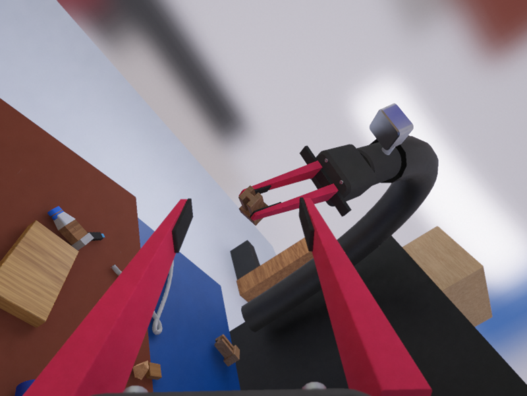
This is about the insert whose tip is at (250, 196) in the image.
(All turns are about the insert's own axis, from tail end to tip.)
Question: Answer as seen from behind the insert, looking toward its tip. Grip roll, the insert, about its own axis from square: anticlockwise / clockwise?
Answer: clockwise
